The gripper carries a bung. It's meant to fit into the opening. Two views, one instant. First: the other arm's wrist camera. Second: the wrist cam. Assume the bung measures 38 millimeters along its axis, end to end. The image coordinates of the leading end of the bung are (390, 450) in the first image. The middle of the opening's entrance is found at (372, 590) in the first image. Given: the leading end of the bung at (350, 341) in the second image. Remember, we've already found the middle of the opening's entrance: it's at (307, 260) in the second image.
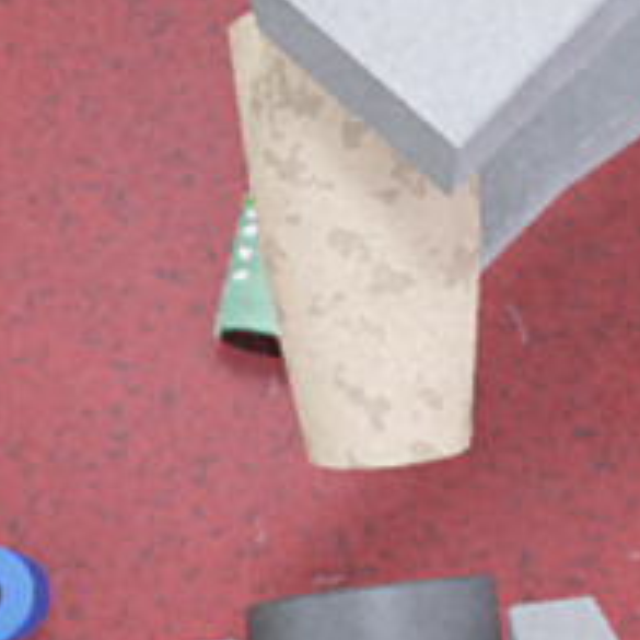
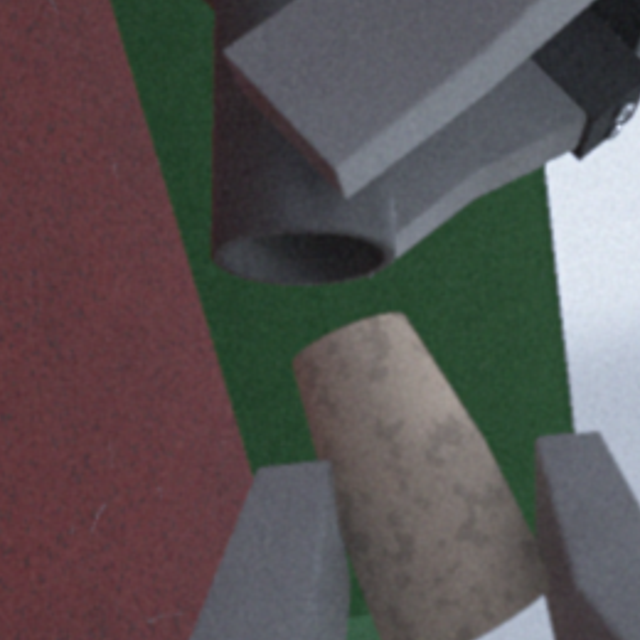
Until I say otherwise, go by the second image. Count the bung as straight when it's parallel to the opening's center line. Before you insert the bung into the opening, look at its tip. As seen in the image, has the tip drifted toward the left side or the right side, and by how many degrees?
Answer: The left side, 20.1 degrees

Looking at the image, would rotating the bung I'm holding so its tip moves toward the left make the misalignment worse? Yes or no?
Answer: Yes

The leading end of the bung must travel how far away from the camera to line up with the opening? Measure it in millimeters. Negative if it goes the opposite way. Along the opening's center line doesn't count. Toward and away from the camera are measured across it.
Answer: 3.4

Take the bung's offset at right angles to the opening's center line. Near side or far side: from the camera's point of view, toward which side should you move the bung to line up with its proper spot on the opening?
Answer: Far side

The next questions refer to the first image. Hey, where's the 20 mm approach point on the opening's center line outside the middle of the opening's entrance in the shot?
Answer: (354, 387)

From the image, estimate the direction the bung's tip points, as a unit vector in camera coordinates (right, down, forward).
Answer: [0.07, 0.99, 0.13]

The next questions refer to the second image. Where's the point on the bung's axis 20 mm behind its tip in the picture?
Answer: (415, 486)

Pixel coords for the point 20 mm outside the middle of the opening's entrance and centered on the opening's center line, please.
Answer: (311, 408)

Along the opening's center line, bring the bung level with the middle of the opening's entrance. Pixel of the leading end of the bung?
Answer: (346, 250)

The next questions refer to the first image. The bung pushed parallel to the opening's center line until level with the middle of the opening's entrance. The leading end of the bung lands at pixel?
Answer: (403, 584)
